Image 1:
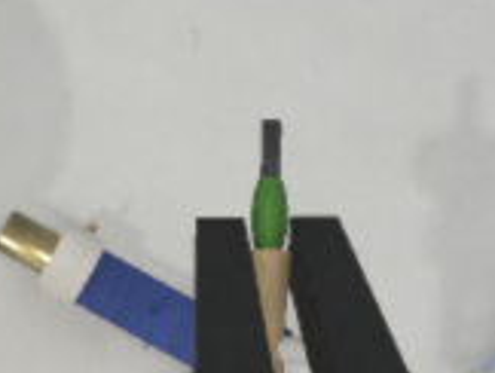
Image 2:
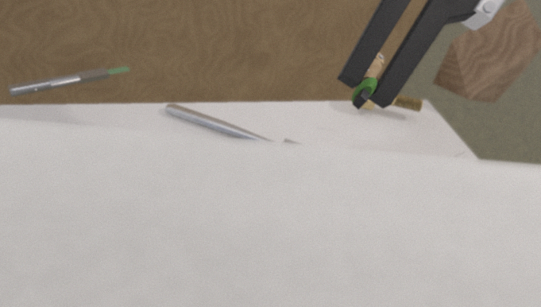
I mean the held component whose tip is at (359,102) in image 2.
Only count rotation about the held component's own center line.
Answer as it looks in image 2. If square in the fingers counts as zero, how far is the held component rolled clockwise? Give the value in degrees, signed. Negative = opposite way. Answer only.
9
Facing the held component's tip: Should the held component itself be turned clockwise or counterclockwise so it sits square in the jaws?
Counterclockwise
